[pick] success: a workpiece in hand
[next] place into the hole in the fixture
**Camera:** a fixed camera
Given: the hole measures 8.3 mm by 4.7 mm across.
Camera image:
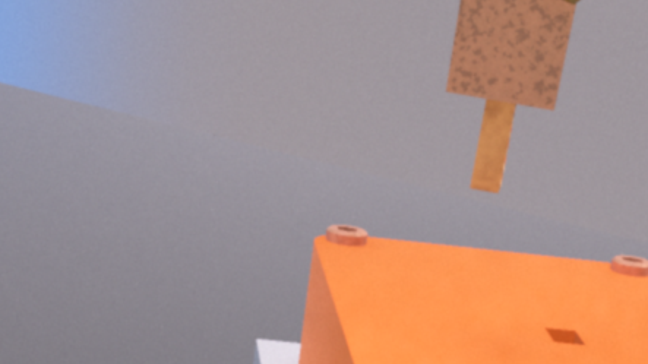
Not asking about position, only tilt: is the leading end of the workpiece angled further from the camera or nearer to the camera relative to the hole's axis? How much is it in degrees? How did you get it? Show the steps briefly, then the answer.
Leading end at (485, 188)
20 mm back along its center line: (511, 47)
If it were straight, that would be at (506, 47)
The difference has a component of 1.4 px further from the camera
At about 0.86 px/mm, that's 1.4 / 0.86 = 1.6 mm
Its top leans asin(1.6 / 20) = 5° that way, so its leading end points nearer to the camera
Answer: 5° nearer
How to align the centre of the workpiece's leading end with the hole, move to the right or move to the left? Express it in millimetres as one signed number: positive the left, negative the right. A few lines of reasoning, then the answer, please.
Leading end at (485, 188), hole at (565, 336)
Gap along the axis ≈ 21.6 mm
Pushed straight in, it lands at (463, 335)
Its miss has a component of 100.5 px to the left
Scale that way ≈ 6.95 px/mm
Offset = 100.5 / 6.95 = 14.5 mm
Answer: -14.5
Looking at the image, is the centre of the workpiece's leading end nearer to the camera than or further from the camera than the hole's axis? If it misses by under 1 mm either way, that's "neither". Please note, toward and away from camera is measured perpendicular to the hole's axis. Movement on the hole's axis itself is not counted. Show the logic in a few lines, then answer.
Leading end at (485, 188), hole at (565, 336)
Gap along the axis ≈ 21.6 mm
Pushed straight in, it lands at (463, 335)
Its miss has a component of 14.7 px nearer to the camera
Scale that way ≈ 1.63 px/mm
Offset = 14.7 / 1.63 = 9.0 mm
Answer: Nearer
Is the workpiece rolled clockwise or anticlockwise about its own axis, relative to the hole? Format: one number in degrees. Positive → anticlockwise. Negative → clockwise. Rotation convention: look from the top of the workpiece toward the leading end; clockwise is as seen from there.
-11
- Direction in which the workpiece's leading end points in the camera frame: [-0.16, 0.97, 0.20]
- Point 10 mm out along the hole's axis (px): (575, 270)
